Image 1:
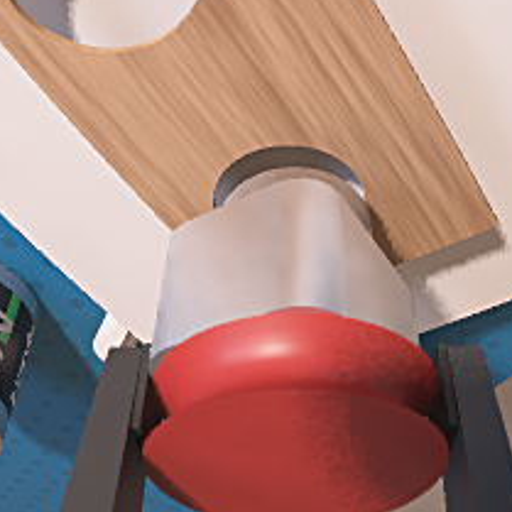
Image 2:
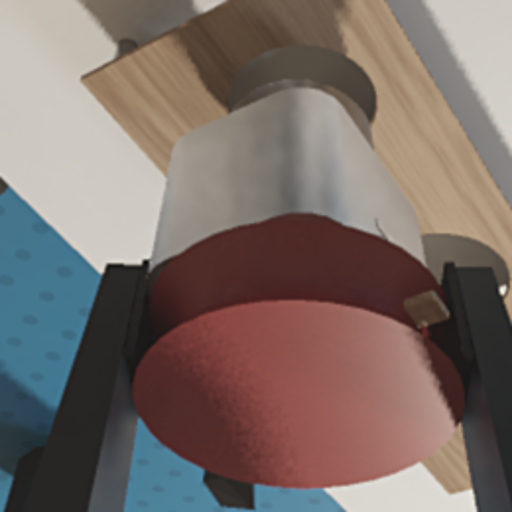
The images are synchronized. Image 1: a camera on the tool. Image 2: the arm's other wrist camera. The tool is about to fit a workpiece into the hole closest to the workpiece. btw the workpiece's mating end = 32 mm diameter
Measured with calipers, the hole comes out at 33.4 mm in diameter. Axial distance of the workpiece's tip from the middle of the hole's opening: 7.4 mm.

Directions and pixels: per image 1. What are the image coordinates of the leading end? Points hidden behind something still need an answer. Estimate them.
(294, 221)

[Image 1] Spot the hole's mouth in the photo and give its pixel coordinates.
(288, 203)

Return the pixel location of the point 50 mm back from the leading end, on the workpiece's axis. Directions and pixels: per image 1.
(295, 428)

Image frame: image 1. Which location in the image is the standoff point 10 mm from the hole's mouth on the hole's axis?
(288, 236)

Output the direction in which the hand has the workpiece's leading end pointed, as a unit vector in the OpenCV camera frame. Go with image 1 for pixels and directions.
[0.03, -0.56, 0.83]

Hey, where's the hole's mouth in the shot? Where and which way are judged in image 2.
(301, 107)

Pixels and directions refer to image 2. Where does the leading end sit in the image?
(296, 135)

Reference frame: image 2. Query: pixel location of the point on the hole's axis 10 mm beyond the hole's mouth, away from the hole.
(302, 137)

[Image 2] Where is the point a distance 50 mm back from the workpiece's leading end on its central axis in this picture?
(296, 353)

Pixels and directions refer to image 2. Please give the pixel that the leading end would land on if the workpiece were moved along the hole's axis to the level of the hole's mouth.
(296, 113)

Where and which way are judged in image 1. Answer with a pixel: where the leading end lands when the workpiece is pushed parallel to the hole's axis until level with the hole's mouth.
(294, 197)

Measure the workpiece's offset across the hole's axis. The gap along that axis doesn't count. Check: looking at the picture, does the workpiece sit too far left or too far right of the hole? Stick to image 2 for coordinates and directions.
Too far left

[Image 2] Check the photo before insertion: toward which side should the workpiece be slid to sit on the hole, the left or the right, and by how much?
The right, 1.3 mm

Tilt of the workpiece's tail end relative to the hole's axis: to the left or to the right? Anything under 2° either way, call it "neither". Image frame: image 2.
neither

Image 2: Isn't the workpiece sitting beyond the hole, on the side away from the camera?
Yes

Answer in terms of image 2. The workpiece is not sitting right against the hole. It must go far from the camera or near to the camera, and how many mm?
Near to the camera, by 1.8 mm.
